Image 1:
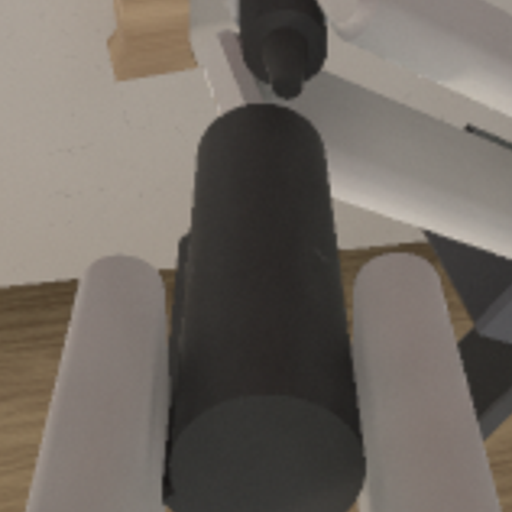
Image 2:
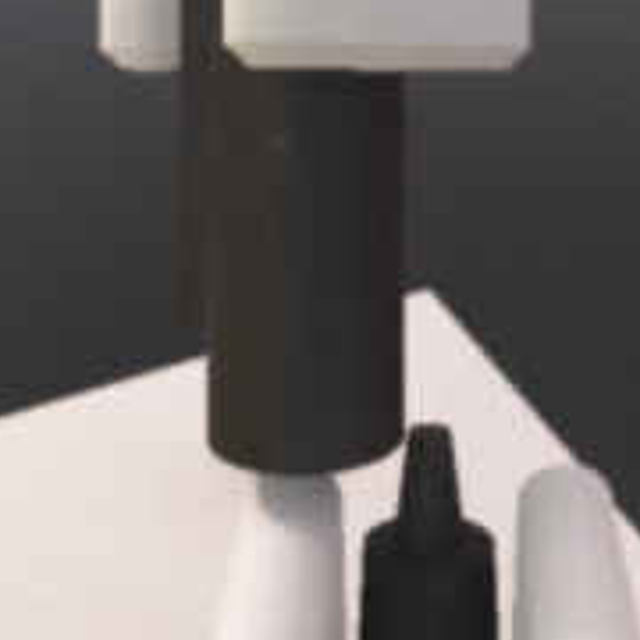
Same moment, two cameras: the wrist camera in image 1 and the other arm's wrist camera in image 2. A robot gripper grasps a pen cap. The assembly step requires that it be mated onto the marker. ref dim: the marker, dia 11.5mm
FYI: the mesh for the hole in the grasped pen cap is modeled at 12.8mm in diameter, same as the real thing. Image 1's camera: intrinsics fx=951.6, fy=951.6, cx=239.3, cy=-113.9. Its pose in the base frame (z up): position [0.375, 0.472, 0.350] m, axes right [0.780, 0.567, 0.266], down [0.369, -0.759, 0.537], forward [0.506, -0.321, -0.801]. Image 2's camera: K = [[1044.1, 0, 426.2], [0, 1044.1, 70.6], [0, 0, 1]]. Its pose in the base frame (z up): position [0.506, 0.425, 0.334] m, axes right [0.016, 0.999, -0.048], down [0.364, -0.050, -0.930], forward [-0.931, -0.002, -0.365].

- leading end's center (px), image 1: [261, 157]
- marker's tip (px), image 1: [287, 86]
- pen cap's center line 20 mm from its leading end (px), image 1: [263, 282]
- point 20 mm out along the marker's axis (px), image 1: [295, 199]
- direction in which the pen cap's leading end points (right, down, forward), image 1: [0.01, -0.32, 0.95]
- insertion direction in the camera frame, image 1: [0.01, -0.32, 0.95]
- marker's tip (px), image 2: [429, 429]
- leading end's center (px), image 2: [307, 440]
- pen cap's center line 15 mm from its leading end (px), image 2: [308, 239]
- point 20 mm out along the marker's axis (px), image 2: [431, 172]
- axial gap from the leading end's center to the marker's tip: 0.2 mm
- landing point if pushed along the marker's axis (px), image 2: [307, 442]
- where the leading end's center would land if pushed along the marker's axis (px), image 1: [261, 157]

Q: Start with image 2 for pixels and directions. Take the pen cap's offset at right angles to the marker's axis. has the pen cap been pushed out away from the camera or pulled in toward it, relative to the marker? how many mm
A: pulled in toward the camera, 2.4 mm

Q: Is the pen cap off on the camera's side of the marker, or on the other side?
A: the camera's side

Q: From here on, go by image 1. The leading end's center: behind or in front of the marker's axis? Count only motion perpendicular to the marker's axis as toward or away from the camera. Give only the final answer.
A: behind
